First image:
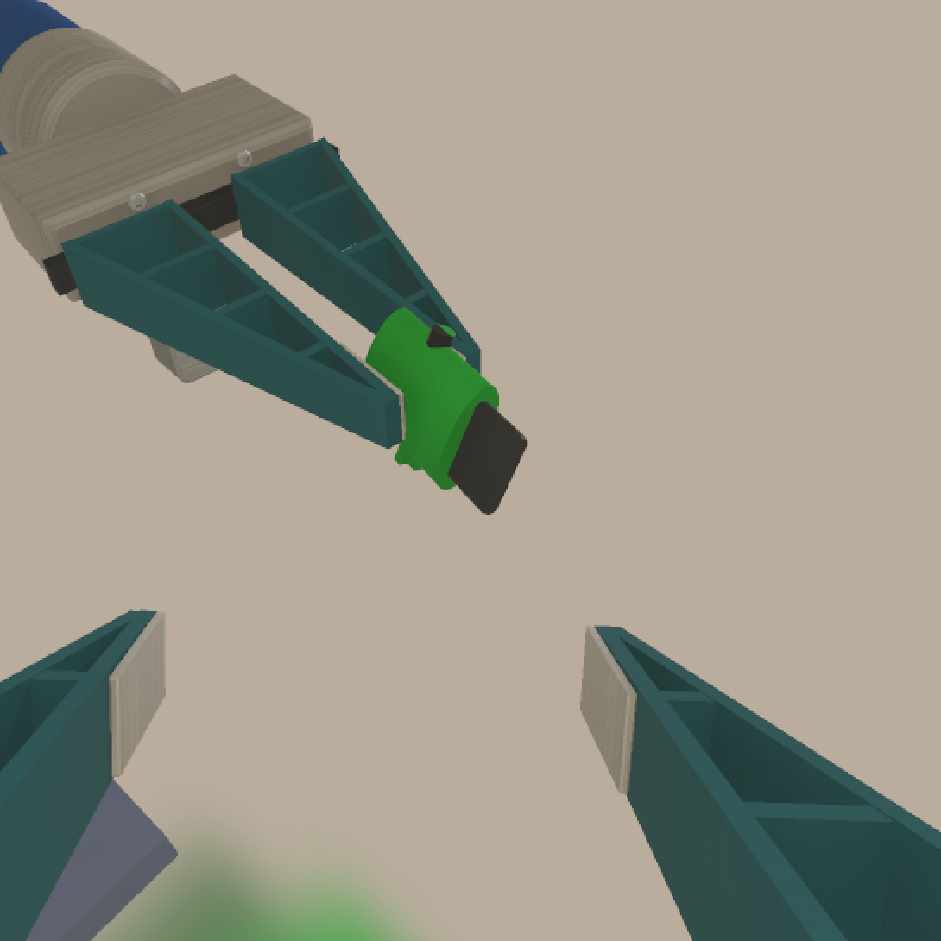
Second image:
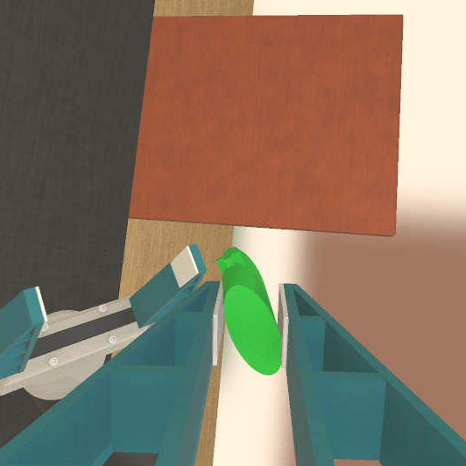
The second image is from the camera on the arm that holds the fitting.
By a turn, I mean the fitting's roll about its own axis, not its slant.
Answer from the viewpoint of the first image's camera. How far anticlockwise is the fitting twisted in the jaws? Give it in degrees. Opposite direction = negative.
-25
